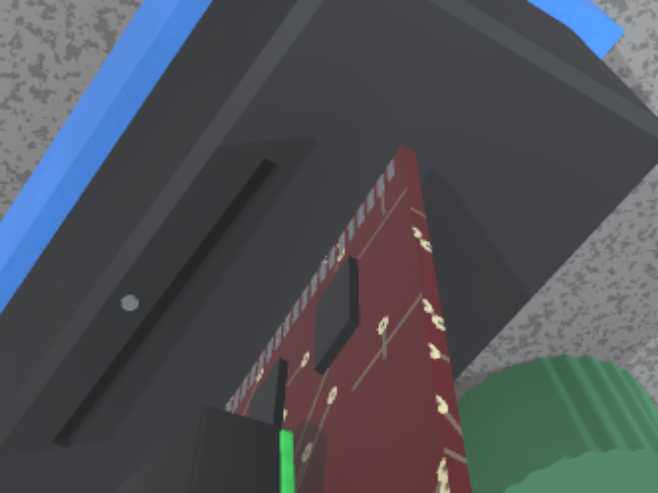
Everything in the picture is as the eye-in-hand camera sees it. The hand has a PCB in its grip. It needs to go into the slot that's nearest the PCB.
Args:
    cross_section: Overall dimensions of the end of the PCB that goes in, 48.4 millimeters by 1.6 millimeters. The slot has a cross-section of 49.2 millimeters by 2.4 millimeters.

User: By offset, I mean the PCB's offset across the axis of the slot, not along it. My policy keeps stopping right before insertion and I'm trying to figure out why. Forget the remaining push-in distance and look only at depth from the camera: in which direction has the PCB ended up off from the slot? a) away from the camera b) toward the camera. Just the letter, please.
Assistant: b
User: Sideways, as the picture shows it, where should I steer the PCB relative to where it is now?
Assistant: Further left
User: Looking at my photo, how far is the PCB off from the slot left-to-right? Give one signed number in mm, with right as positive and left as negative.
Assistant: +15.6 mm
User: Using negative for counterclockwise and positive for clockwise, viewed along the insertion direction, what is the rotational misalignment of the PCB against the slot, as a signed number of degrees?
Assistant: -5°
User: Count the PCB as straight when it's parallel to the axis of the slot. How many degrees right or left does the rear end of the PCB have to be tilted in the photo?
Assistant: 11° right.
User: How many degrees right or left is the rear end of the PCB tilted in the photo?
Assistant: 11° left.
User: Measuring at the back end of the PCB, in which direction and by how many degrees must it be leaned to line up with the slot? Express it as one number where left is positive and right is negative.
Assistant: -11°
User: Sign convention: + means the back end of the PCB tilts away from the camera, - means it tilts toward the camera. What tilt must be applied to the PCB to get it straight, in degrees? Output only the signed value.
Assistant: +9
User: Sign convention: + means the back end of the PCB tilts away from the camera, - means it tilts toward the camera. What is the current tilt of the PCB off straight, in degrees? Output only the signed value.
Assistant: -9
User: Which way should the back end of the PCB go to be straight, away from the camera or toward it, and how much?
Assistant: Away from the camera, 9 degrees.
